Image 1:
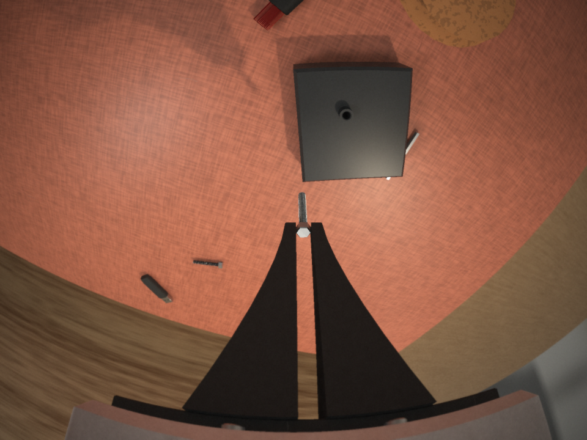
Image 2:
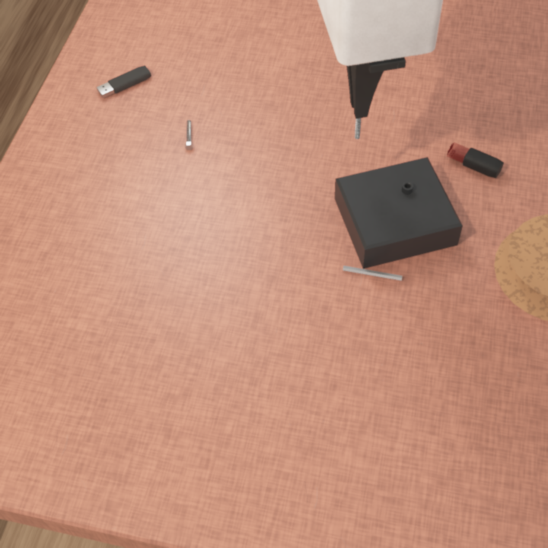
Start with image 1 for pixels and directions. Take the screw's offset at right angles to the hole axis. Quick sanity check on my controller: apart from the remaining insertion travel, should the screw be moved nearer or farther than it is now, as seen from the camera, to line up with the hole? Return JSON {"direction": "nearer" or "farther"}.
{"direction": "nearer"}
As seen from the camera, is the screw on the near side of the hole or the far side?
far
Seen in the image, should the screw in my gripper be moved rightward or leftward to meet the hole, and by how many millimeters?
Rightward, 35 mm
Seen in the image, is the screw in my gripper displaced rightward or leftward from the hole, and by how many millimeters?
Leftward, 35 mm
